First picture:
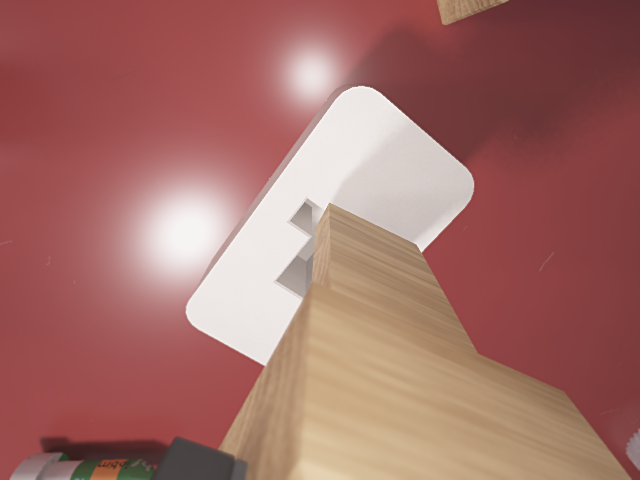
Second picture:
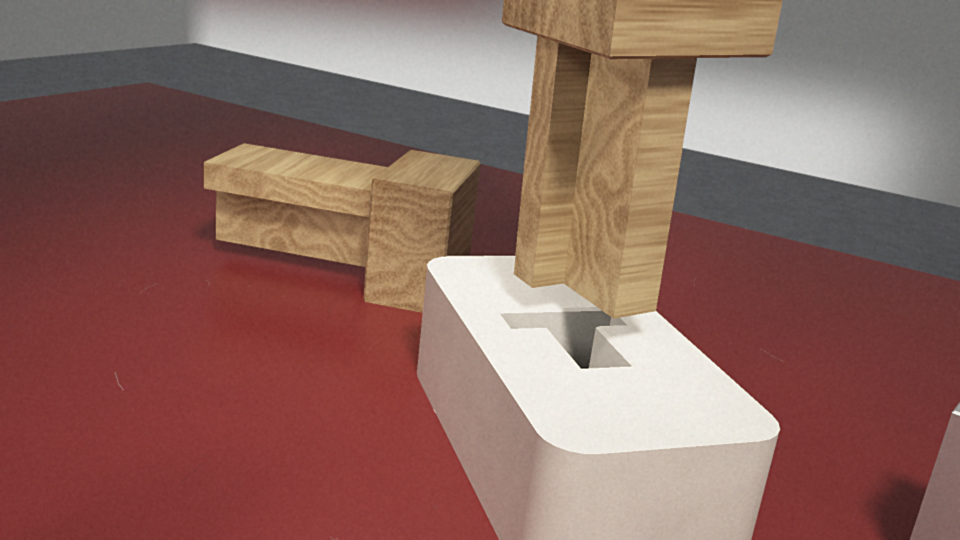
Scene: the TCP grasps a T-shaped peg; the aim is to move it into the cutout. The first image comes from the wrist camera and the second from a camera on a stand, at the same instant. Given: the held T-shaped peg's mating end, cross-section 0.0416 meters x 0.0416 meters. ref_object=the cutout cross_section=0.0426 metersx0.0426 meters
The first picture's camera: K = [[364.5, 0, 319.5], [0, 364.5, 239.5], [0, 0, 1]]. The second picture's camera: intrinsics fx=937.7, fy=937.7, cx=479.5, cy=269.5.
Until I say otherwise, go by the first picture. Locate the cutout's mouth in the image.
(316, 259)

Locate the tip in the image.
(350, 263)

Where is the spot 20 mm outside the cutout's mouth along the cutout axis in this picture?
(317, 281)

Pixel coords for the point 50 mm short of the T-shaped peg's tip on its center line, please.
(359, 337)

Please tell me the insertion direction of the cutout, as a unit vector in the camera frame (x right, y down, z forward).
[-0.02, -0.41, 0.91]

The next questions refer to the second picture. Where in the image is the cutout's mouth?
(581, 335)

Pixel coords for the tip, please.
(597, 290)

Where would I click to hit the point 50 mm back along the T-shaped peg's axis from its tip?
(617, 145)

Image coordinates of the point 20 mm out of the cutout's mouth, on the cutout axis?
(590, 279)

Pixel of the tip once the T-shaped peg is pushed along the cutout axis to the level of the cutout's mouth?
(592, 320)

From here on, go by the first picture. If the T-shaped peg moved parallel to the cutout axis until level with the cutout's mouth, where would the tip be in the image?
(347, 252)

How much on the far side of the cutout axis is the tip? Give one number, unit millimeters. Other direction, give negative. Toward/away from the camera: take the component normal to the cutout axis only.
-2.1

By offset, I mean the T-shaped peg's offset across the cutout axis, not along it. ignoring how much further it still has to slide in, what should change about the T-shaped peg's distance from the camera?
make it farther

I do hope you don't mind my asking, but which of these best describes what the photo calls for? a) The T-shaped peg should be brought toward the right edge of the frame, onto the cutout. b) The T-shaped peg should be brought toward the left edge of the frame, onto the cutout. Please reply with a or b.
b

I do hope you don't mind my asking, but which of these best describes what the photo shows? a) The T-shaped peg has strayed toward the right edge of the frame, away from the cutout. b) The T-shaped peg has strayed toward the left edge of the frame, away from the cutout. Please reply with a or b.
a

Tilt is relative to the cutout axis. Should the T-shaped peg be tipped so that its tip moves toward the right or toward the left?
Its tip should move toward the left.

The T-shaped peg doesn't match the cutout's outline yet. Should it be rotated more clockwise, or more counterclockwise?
It should be rotated more clockwise.

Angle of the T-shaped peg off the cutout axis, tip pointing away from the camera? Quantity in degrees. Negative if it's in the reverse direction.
1

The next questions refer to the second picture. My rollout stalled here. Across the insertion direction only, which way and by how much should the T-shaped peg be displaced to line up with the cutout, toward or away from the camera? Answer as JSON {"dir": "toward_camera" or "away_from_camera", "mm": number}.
{"dir": "toward_camera", "mm": 14.5}

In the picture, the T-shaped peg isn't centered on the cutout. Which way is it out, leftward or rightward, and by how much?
Rightward, 2.8 mm

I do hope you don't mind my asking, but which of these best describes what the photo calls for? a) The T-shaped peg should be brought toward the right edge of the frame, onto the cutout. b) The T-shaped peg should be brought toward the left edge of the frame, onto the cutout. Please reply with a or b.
b

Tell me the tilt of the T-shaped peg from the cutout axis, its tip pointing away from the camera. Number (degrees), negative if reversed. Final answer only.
1
